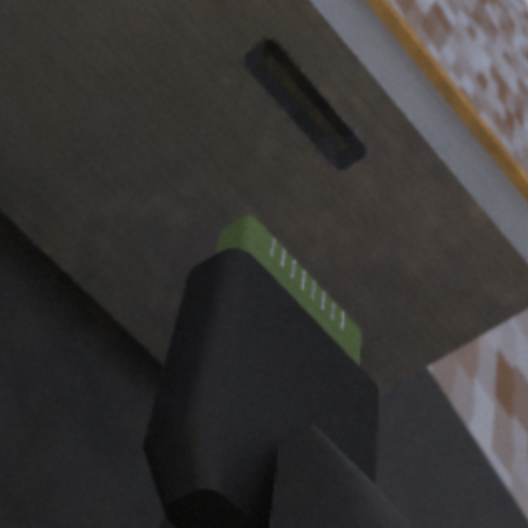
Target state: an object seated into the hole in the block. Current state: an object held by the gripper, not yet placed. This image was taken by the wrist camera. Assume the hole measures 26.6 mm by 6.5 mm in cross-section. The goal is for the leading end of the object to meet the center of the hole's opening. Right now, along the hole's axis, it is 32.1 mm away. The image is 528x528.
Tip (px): (293, 283)
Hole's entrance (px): (306, 106)
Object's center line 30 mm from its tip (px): (268, 457)
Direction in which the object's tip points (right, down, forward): [0.07, -0.48, 0.87]
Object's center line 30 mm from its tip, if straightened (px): (288, 447)
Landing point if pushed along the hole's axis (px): (296, 161)
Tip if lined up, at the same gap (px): (304, 221)

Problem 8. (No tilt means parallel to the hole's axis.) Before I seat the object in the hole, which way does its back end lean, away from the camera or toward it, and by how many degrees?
Away from the camera, by 3 degrees.

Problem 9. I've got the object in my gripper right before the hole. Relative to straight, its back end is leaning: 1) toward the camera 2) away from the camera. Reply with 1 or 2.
2

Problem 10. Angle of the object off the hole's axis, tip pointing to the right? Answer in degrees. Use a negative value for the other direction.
4

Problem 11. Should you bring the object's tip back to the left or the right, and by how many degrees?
The left, 4°

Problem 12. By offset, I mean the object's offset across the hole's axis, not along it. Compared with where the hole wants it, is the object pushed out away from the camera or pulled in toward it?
Pushed out
